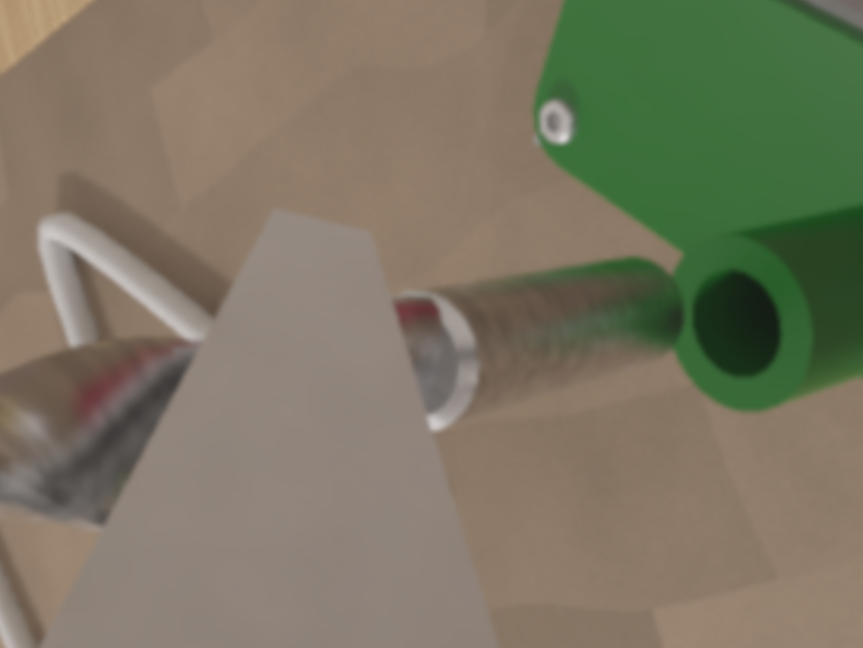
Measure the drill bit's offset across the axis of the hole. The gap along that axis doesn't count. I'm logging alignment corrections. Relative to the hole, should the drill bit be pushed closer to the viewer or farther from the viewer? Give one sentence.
It should be pushed closer to the viewer.

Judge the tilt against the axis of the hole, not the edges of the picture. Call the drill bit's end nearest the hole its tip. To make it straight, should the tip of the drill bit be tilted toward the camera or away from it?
The tip should be tilted 16° toward the camera.

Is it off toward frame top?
Yes

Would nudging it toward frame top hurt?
Yes

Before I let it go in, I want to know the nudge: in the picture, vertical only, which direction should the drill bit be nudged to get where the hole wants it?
Down
